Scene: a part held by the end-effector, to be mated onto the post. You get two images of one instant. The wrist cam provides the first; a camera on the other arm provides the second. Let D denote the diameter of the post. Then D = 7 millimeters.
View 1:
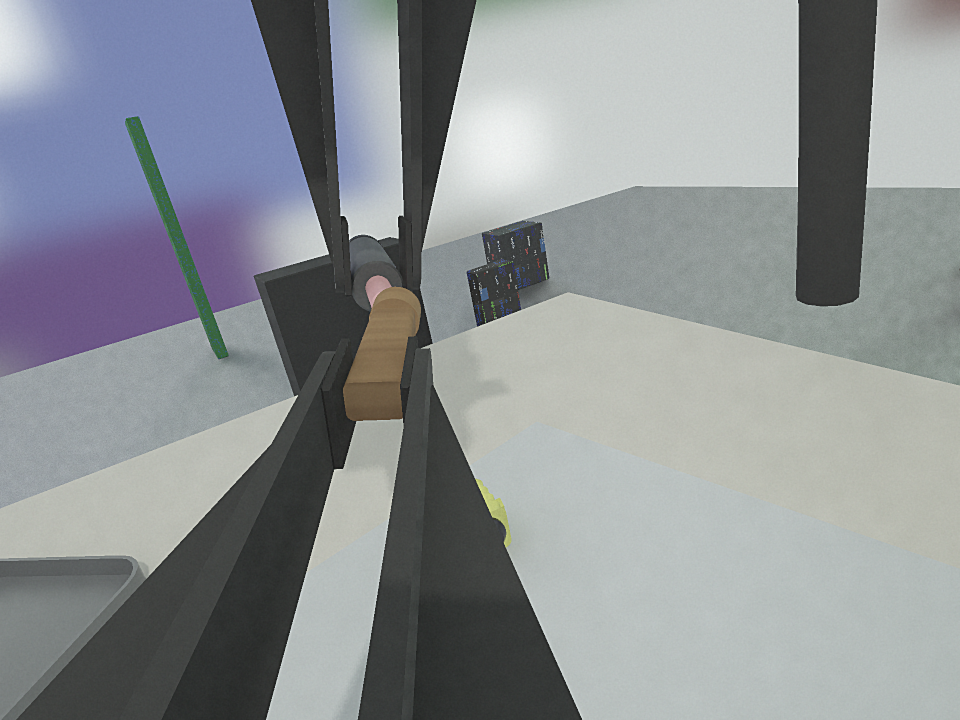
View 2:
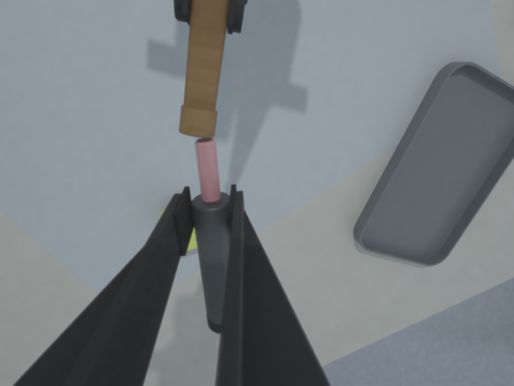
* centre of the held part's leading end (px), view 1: (397, 308)
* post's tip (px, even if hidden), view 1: (385, 305)
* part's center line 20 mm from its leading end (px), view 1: (389, 342)
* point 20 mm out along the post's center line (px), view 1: (394, 326)
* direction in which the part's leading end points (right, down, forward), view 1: [-0.04, -0.44, 0.90]
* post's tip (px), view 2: (205, 140)
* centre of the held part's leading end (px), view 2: (196, 134)
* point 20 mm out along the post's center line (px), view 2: (198, 76)
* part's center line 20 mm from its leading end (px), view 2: (203, 70)
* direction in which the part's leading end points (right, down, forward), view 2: [-0.17, 0.94, 0.30]
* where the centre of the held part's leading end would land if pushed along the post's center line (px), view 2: (197, 140)
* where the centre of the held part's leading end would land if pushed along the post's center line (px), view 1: (396, 307)
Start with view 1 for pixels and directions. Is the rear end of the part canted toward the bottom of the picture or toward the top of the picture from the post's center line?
down
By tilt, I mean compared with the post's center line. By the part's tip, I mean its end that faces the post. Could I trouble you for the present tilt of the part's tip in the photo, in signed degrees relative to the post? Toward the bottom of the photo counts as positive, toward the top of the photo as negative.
-7.5°
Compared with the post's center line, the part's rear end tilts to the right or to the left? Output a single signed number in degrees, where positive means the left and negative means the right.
11.9
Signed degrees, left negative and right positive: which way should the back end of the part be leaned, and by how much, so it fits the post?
+11.9°
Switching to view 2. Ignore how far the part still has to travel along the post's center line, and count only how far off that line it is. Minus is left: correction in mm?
2 mm
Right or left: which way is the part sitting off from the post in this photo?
left
